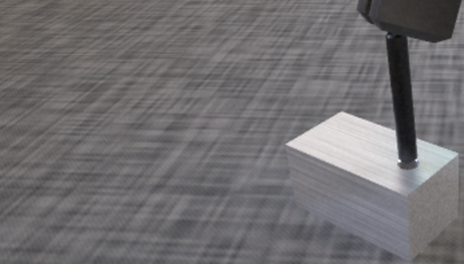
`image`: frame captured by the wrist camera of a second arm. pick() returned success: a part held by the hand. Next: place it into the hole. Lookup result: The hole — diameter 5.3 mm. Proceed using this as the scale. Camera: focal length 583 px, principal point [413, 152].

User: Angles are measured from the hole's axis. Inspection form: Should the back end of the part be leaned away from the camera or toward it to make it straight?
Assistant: The back end should be leaned 3° toward the camera.
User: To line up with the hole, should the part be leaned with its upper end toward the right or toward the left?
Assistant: Its upper end should be leaned toward the right.
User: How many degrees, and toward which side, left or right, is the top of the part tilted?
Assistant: 3 degrees, left
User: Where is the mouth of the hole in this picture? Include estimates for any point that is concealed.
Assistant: [408, 163]
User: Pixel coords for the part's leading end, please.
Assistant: [408, 158]
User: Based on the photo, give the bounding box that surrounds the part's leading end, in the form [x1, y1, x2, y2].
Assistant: [400, 154, 416, 162]
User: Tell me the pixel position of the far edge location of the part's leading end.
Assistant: [408, 154]
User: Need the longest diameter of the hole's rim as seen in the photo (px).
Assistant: 20 px
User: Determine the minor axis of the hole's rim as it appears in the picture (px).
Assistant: 11 px
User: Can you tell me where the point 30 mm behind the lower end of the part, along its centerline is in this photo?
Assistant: [397, 45]
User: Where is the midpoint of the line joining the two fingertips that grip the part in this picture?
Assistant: [399, 32]
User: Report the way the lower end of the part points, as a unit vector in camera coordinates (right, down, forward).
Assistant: [0.08, 0.87, 0.49]
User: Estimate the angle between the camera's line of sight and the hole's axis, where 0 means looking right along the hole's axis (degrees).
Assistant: 57°
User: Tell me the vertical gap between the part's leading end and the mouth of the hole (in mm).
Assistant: 1 mm
